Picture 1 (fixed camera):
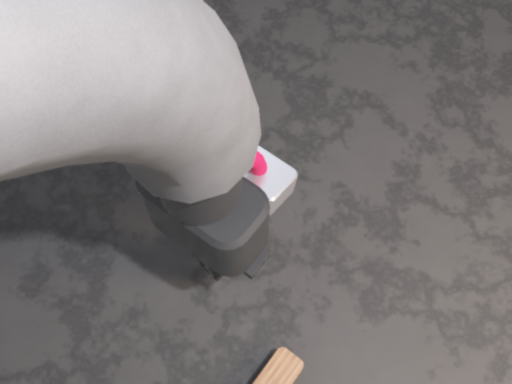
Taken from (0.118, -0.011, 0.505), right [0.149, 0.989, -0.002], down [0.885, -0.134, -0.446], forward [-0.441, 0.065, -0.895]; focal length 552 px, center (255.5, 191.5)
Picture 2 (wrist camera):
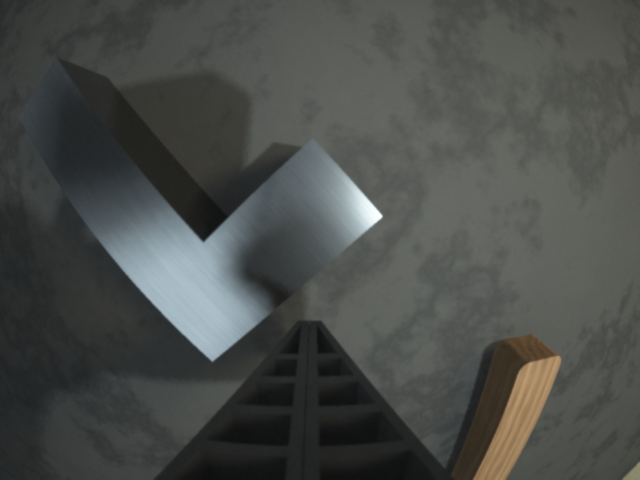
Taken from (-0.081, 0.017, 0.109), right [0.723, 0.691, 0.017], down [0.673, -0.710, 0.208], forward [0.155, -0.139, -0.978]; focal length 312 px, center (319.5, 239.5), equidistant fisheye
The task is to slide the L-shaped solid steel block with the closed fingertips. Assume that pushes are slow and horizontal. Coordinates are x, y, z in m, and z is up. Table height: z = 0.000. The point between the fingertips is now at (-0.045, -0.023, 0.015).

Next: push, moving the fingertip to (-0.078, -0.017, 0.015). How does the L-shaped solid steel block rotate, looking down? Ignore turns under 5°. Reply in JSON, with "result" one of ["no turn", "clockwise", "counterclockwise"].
{"result": "no turn"}

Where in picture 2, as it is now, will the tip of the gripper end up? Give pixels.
(247, 260)
